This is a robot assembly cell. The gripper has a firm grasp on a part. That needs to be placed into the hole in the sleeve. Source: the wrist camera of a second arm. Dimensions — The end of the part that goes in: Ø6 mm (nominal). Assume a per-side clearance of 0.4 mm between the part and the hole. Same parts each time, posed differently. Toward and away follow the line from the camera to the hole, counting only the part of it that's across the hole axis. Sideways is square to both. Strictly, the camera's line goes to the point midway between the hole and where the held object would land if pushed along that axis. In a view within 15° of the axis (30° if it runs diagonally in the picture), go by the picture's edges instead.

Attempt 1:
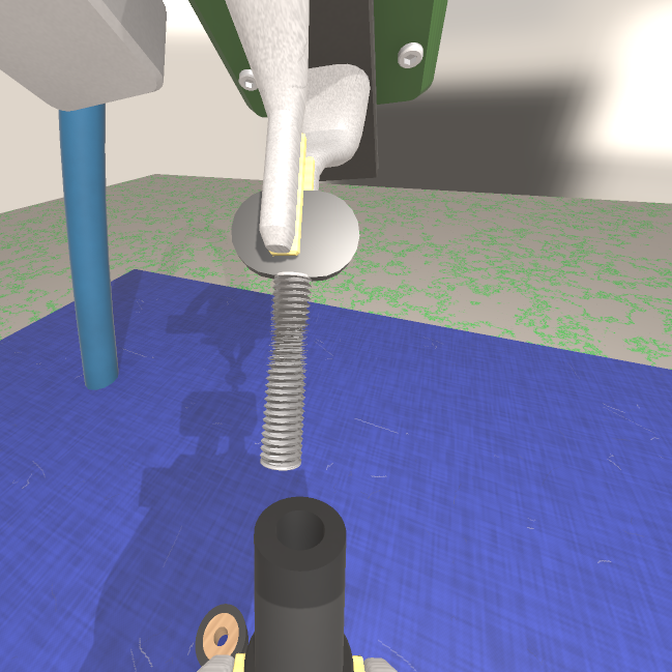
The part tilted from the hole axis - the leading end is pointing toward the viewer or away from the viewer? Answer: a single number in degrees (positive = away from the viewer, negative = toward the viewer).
-14
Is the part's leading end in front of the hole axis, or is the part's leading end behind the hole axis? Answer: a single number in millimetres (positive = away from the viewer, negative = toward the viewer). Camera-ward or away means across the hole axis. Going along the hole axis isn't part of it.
2.9
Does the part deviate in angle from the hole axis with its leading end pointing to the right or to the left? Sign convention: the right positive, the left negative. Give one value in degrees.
-3
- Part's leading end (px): (280,463)

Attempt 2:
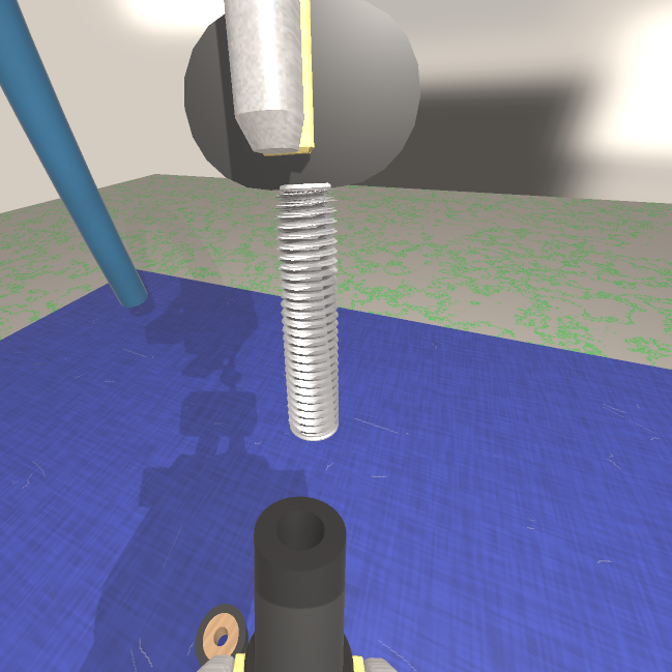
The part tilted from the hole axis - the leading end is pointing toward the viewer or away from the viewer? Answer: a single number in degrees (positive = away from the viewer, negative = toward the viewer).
12
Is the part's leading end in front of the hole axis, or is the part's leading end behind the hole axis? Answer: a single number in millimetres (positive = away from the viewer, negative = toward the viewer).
-3.5
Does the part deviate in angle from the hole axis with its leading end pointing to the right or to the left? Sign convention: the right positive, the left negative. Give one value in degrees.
3
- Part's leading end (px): (313,424)

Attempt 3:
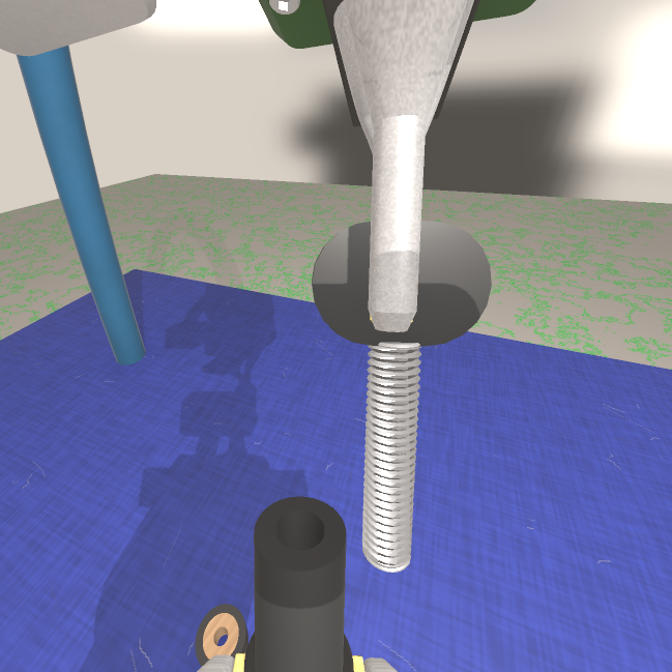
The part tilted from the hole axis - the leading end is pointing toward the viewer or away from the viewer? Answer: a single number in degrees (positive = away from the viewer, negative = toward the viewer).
0
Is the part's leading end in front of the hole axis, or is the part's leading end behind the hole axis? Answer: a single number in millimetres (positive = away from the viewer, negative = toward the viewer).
-2.1
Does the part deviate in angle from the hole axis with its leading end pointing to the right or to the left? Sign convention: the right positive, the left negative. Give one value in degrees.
0
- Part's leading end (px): (385,551)

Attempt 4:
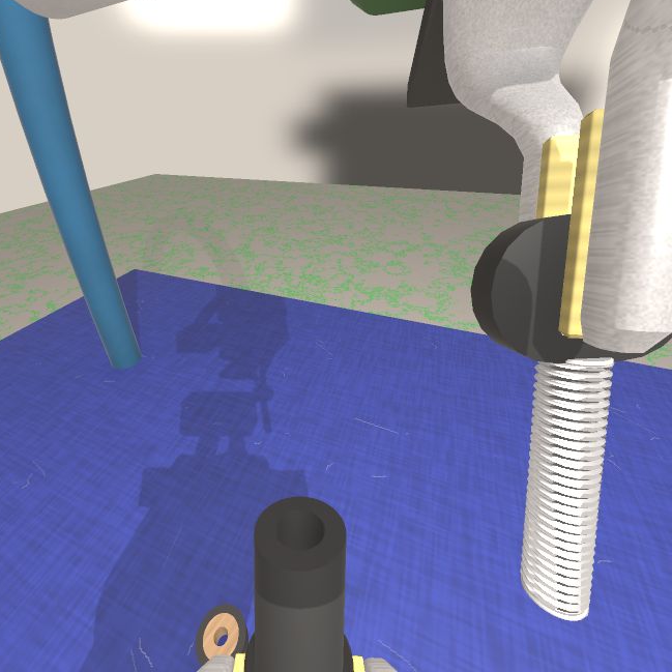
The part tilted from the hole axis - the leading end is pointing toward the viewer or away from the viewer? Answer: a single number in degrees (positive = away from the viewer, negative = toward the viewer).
2
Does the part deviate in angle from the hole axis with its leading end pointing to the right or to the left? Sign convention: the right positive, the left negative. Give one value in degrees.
2
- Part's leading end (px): (552,592)

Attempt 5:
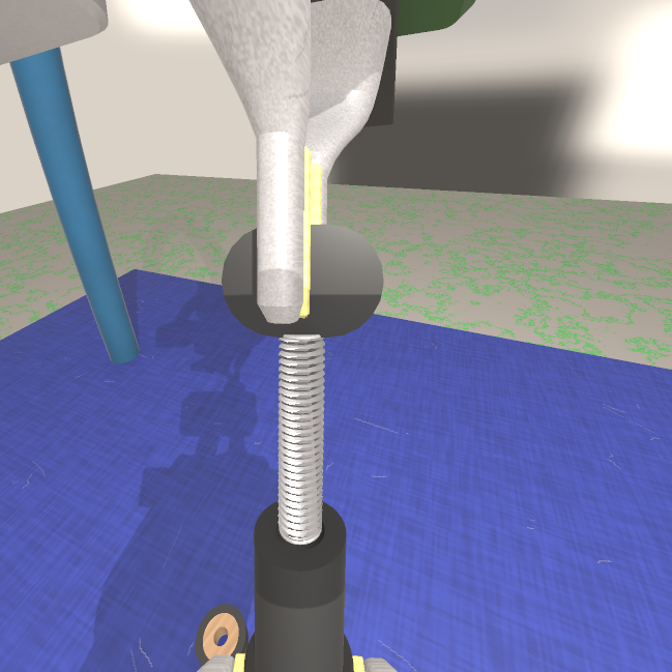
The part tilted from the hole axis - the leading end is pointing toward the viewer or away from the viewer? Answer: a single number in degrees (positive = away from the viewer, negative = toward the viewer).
0
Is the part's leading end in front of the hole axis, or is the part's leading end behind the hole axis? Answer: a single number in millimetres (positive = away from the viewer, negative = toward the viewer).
0.0
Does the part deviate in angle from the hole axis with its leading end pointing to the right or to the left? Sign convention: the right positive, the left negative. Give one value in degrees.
0
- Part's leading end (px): (300,527)

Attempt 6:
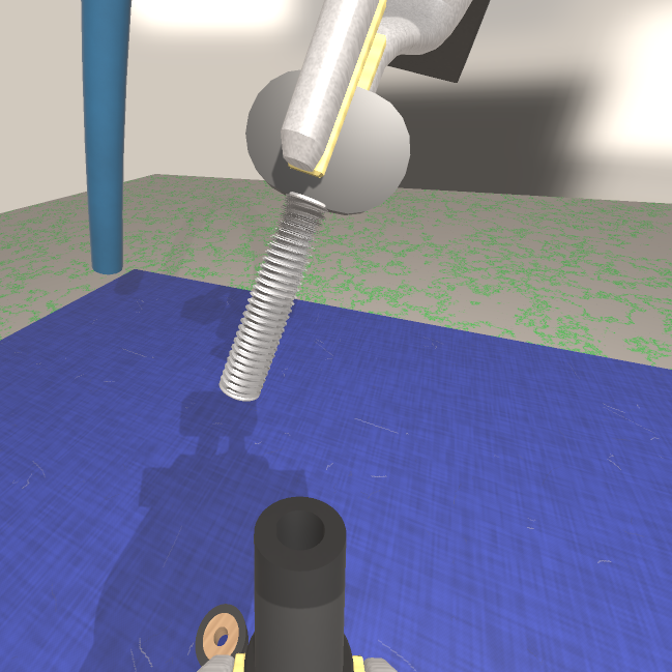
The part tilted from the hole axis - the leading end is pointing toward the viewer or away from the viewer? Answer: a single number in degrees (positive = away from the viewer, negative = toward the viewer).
7
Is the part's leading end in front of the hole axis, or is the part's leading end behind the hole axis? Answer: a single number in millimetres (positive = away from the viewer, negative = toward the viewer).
3.9
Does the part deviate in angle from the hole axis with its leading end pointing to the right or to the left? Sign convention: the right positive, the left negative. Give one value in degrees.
-19
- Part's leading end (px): (239,389)

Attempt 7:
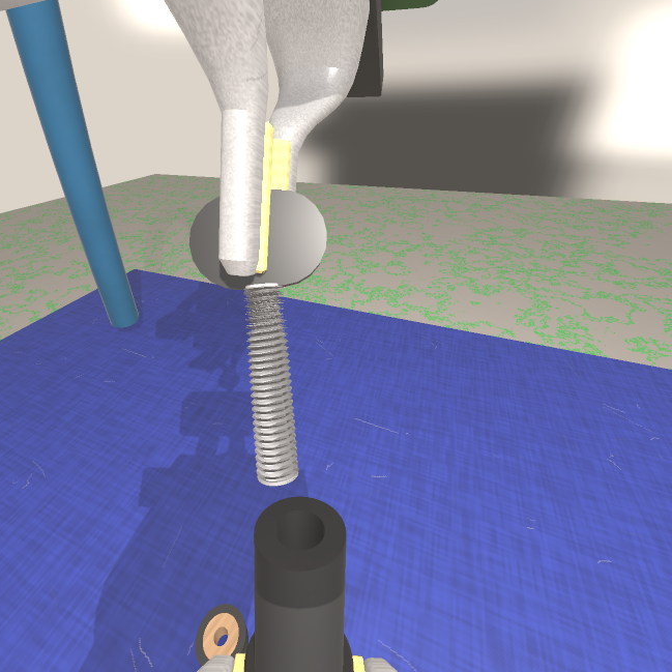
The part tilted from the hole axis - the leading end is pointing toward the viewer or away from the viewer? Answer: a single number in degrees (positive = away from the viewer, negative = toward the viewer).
-8
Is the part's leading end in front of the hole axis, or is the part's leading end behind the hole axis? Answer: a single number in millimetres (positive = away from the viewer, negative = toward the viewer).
2.7
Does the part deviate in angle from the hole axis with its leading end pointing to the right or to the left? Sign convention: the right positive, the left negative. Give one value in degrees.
5
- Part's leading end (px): (278,475)

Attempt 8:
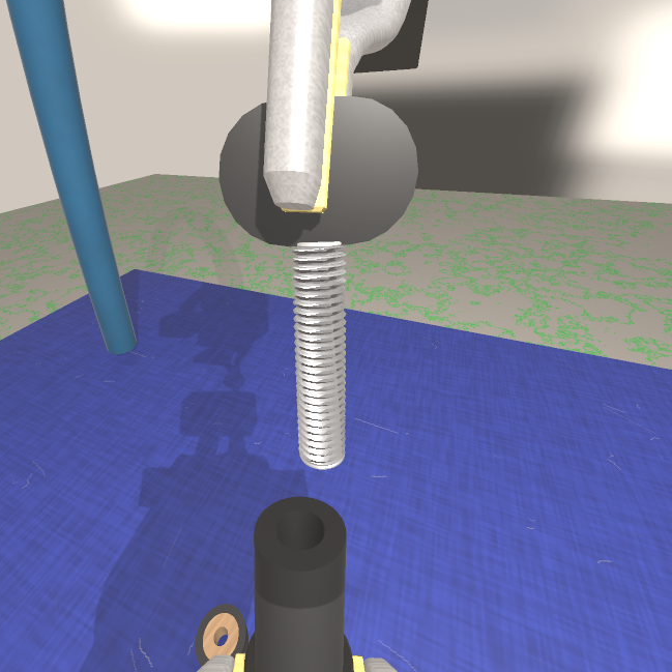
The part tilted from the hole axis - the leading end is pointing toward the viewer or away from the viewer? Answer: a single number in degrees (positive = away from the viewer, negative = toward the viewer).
9
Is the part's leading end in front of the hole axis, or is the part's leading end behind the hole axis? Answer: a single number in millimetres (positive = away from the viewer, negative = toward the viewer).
-0.9
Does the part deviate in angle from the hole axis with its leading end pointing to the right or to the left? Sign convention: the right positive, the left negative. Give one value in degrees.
2
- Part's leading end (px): (322,453)
